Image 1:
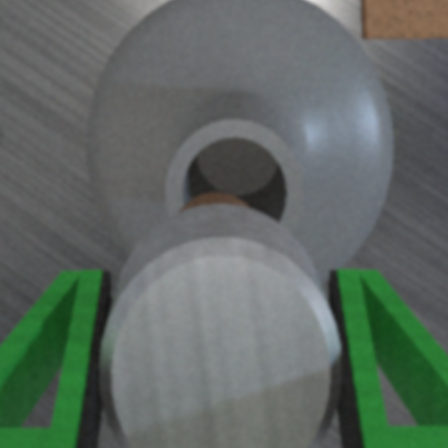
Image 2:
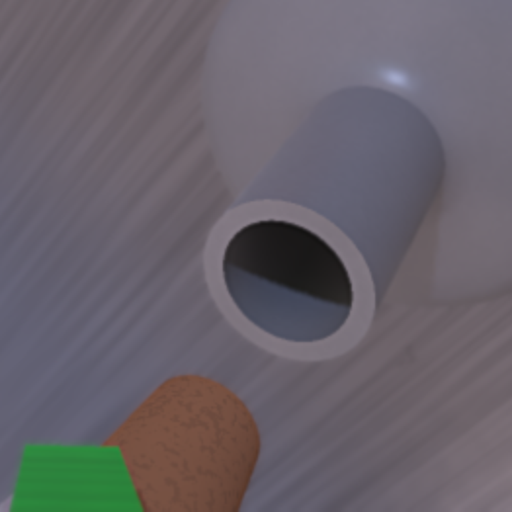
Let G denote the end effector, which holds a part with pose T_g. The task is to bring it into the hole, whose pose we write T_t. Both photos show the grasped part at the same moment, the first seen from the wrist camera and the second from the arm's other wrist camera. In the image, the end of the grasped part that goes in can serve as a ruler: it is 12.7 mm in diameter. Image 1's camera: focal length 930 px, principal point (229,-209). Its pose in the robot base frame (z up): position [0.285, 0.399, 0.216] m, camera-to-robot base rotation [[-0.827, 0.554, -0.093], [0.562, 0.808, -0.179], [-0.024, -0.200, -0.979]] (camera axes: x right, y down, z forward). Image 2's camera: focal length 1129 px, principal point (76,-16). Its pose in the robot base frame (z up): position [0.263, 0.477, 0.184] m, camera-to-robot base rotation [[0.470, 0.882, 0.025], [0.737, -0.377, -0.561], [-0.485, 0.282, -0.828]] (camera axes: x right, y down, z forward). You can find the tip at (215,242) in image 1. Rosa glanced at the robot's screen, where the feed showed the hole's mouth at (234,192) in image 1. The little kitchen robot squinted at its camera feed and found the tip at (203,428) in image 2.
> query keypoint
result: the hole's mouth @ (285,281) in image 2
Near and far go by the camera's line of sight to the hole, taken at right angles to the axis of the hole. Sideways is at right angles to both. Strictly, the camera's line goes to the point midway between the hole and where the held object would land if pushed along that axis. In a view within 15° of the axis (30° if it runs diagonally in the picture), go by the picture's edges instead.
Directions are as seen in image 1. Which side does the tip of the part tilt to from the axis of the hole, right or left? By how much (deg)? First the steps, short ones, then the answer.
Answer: Tip at (215,242)
30 mm back along its center line: (221,367)
If it were straight, that would be at (199,355)
The difference has a component of 21.6 px right
At about 13.71 px/mm, that's 21.6 / 13.71 = 1.6 mm
Its tail end leans asin(1.6 / 30) = 3° that way, so its tip points left
So: 3° left

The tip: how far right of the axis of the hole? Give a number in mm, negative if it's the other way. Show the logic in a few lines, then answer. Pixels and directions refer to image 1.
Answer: Tip at (215,242), hole at (234,192)
Gap along the axis ≈ 21.6 mm
Pushed straight in, it lands at (222,196)
Its miss has a component of 12.3 px left
Scale that way ≈ 7.85 px/mm
Offset = 12.3 / 7.85 = 1.6 mm
So: -1.6

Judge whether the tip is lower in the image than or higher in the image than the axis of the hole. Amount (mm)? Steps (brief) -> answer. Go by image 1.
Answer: Tip at (215,242), hole at (234,192)
Gap along the axis ≈ 21.6 mm
Pushed straight in, it lands at (222,196)
Its miss has a component of 3.7 px down in the image
Scale that way ≈ 8.38 px/mm
Offset = 3.7 / 8.38 = 0.4 mm
So: 0.4 mm lower

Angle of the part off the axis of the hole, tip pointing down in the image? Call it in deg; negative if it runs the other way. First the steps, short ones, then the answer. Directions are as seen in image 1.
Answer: Tip at (215,242)
30 mm back along its center line: (221,367)
If it were straight, that would be at (199,355)
The difference has a component of 11.6 px down in the image
At about 15.13 px/mm, that's 11.6 / 15.13 = 0.8 mm
Its tail end leans asin(0.8 / 30) = 2° that way, so its tip points up in the image
So: -2

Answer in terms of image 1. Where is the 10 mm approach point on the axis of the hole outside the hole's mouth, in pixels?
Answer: (232,211)

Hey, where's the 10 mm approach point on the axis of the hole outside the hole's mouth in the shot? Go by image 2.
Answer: (249,336)

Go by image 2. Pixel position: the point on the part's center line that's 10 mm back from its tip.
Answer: (155,504)

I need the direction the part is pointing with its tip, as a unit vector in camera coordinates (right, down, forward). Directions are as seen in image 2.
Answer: [0.46, -0.24, 0.86]

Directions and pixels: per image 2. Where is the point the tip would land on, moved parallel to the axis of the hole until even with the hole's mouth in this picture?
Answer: (288,296)

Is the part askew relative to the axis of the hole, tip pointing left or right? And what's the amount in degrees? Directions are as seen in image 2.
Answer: 0°

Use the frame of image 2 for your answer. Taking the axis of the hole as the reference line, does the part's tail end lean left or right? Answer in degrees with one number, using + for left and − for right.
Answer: 0

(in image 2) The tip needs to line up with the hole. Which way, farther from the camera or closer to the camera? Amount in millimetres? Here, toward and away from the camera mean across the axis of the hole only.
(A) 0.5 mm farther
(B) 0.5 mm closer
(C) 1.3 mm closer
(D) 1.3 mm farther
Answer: C

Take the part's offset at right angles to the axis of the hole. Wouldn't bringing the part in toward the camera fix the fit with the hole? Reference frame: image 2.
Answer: Yes
